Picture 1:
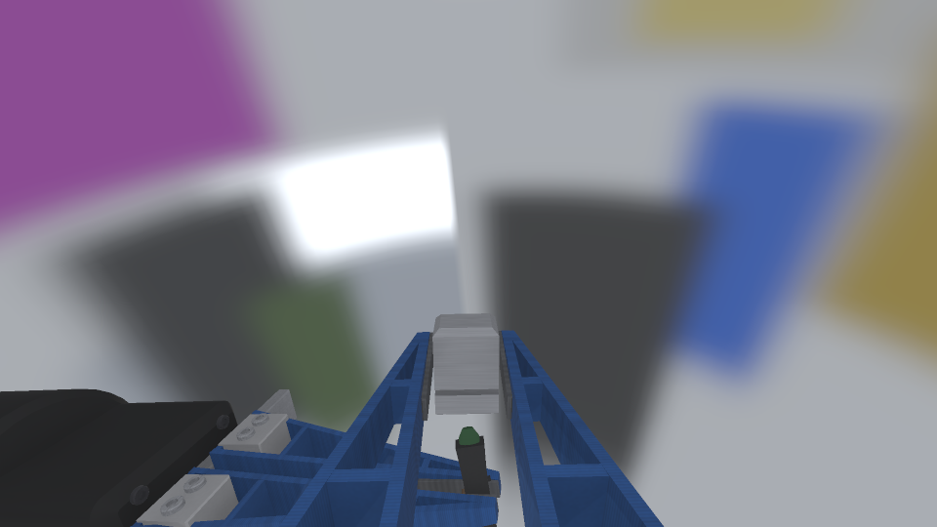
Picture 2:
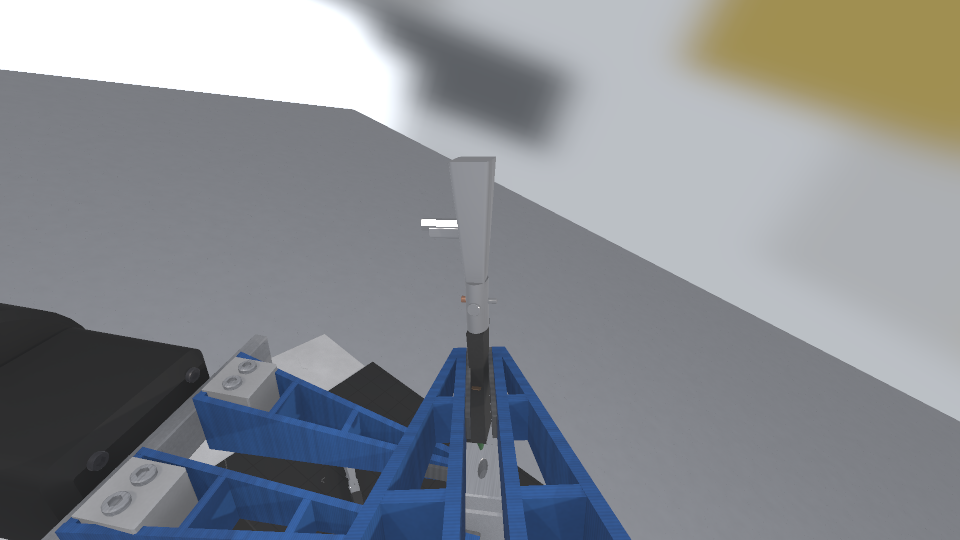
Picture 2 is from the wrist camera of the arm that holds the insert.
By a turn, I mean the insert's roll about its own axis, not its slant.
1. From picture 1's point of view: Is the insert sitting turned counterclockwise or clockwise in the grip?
counterclockwise

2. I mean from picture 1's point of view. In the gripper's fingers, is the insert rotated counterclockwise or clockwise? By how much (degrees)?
11.9 degrees counterclockwise
